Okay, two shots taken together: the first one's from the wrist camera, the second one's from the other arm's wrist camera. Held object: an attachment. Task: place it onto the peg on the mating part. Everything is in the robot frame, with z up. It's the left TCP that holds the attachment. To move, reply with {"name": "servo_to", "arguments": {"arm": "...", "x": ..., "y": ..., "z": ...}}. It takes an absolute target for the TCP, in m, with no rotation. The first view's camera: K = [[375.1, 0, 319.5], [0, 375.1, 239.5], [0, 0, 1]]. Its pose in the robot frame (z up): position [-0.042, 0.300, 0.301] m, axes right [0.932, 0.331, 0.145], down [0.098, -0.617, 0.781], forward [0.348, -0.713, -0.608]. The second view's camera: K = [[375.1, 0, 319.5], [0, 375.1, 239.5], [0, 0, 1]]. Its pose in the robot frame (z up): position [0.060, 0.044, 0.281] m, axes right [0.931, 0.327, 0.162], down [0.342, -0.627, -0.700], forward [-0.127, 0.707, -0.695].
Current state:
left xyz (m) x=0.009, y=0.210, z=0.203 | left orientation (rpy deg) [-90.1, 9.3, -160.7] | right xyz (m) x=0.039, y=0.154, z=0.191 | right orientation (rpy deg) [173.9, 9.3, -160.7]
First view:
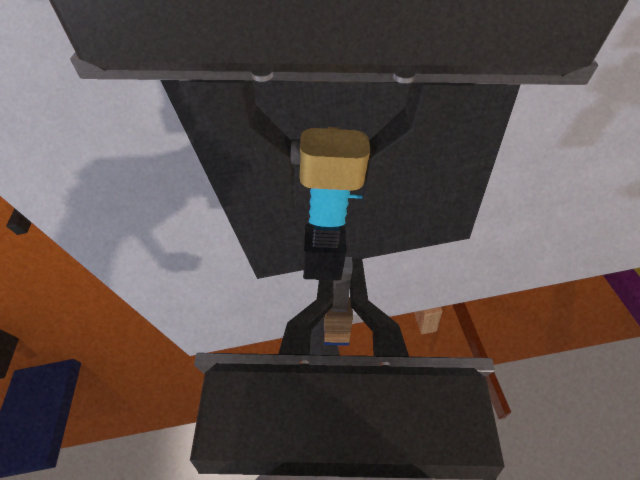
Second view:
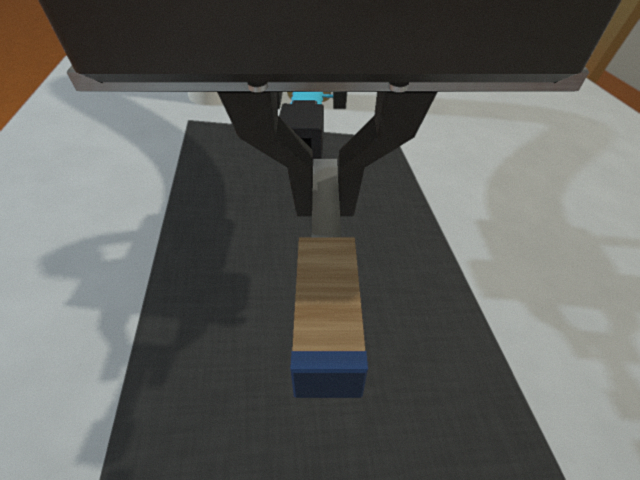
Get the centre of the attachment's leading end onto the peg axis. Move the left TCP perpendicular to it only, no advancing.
{"name": "servo_to", "arguments": {"arm": "left", "x": 0.019, "y": 0.214, "z": 0.199}}
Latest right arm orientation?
[173.9, 9.3, -160.7]
